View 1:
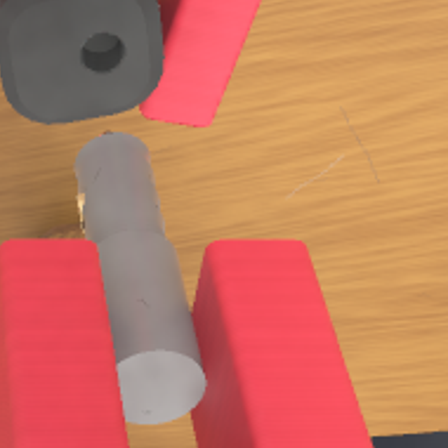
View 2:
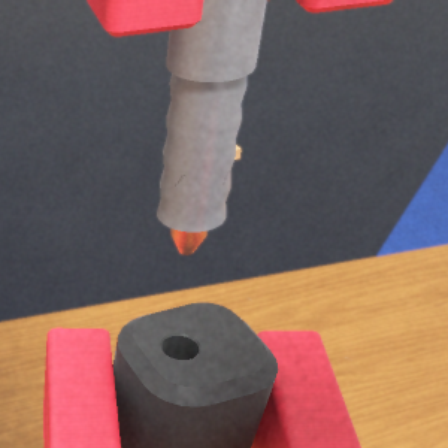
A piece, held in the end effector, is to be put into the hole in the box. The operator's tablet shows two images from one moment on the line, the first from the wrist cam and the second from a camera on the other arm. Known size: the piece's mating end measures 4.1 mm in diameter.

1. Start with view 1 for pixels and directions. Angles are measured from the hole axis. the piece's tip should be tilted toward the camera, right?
no
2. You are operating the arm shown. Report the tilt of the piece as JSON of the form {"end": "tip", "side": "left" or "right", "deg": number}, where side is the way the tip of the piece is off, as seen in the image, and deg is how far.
{"end": "tip", "side": "left", "deg": 2}
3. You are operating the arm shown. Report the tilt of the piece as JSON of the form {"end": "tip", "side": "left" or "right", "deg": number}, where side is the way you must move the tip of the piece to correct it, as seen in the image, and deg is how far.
{"end": "tip", "side": "right", "deg": 2}
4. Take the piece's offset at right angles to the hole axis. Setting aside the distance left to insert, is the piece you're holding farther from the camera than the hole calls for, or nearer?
Farther
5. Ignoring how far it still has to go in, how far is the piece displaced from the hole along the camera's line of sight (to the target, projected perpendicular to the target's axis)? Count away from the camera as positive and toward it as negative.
+4 mm
